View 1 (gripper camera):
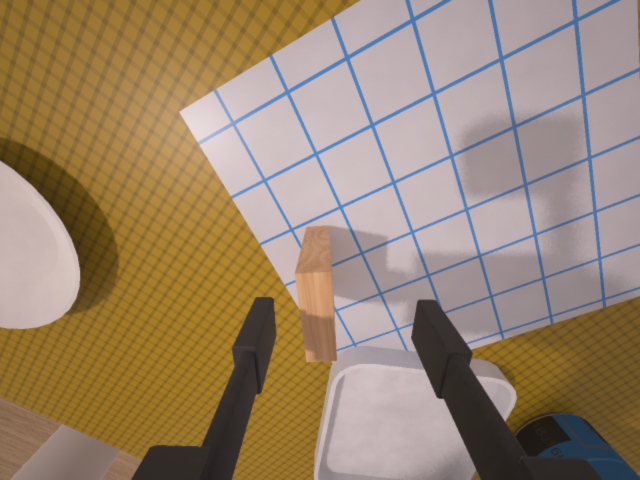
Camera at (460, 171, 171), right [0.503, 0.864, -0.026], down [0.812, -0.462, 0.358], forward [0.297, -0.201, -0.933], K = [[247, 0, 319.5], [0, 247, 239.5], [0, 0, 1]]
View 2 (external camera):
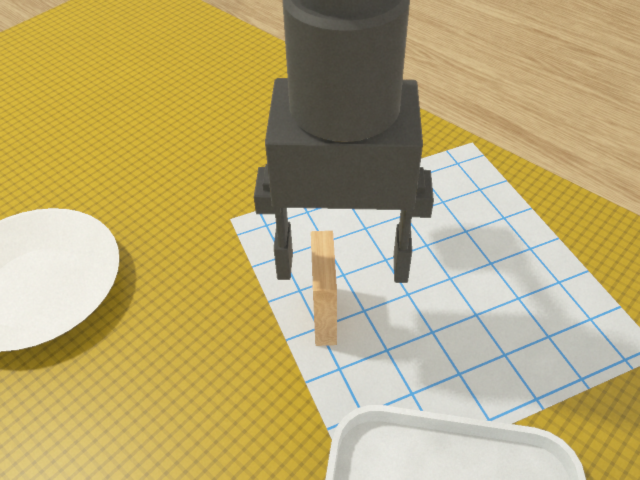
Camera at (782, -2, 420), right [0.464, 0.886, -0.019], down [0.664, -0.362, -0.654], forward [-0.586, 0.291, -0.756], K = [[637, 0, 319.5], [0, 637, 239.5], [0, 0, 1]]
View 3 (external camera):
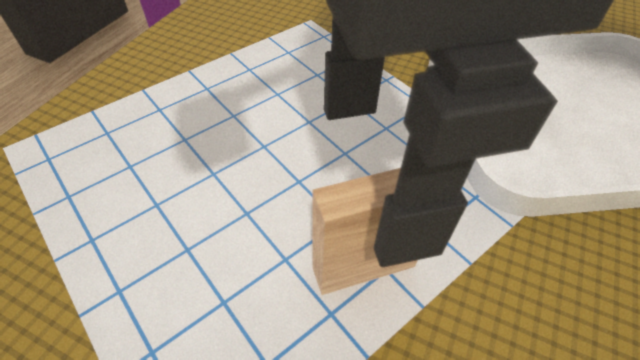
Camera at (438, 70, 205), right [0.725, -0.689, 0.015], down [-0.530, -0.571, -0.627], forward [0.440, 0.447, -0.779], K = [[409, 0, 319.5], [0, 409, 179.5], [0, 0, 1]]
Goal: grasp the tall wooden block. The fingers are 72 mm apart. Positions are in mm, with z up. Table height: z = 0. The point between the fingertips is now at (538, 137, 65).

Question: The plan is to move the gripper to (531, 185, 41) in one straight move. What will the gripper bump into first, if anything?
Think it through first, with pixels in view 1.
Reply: Path of the gripper's tip: (344, 318) to (411, 248)
Height above the table: 65 mm to 41 mm
After 18 mm, a finger hits the tall wooden block at (299, 275).
Answer: The tall wooden block

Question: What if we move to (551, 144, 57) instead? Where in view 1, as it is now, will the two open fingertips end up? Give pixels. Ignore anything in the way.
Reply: (301, 318) and (429, 321)

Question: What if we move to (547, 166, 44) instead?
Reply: (331, 284) and (453, 286)
